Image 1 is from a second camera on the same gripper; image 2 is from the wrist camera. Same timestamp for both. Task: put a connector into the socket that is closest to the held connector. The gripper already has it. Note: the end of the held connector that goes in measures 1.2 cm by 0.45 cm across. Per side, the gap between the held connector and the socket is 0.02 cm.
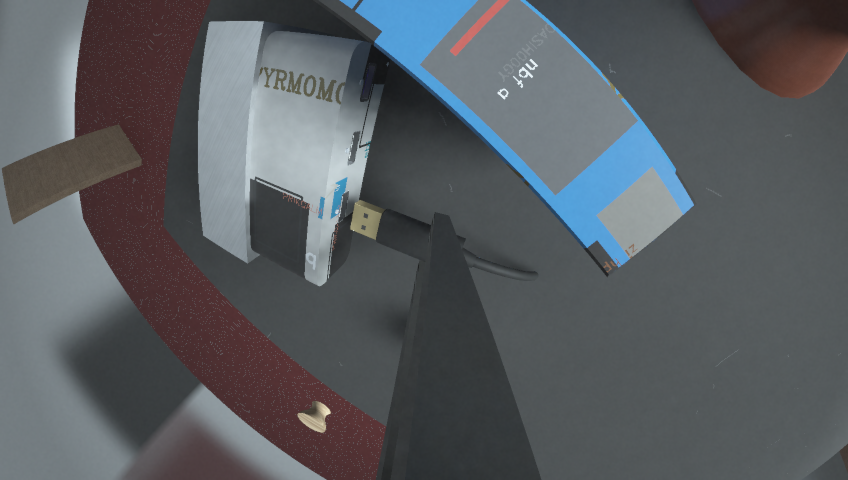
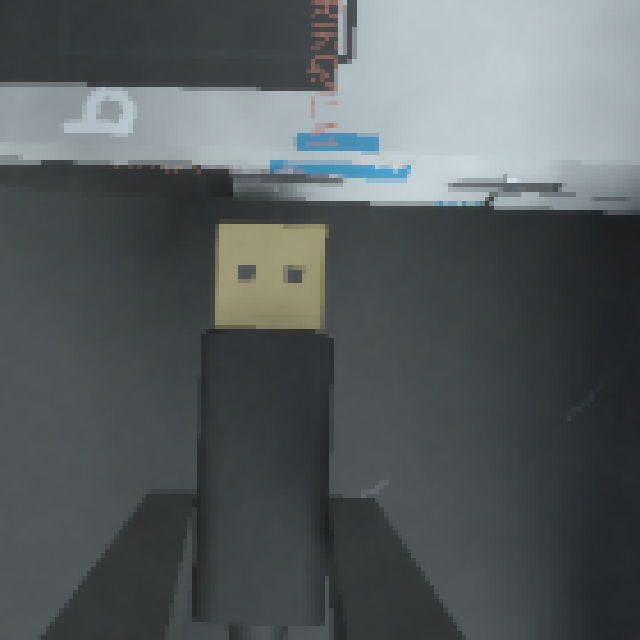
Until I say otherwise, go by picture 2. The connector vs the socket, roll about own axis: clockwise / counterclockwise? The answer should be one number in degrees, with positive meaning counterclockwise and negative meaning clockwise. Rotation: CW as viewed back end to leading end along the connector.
0

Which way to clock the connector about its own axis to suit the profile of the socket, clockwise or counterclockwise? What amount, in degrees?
0°

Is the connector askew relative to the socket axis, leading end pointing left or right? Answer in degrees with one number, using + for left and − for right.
0

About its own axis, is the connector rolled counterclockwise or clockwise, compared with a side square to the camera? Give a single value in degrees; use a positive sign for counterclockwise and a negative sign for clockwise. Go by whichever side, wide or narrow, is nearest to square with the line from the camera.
0

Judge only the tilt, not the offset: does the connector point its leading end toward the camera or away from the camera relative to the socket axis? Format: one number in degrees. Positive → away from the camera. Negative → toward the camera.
-1

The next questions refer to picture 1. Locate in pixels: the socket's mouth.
(343, 206)

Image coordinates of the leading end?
(354, 214)

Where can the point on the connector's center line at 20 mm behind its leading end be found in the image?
(400, 232)

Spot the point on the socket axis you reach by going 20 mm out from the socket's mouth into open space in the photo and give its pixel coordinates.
(387, 224)

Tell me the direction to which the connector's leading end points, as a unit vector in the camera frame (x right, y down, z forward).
[-0.93, -0.36, 0.10]

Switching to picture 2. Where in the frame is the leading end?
(271, 225)

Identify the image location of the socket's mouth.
(286, 177)

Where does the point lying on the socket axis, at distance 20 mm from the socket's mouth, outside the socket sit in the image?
(281, 355)

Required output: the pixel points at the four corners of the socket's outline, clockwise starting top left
(231, 171), (342, 175), (340, 183), (232, 180)

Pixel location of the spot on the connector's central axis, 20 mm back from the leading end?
(265, 403)

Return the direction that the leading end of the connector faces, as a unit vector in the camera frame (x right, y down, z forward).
[0.04, -0.99, 0.10]

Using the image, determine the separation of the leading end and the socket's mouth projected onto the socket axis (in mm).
5.4

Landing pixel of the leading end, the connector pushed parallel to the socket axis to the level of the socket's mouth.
(273, 177)

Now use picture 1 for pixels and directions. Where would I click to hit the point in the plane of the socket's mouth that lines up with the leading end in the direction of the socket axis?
(343, 209)
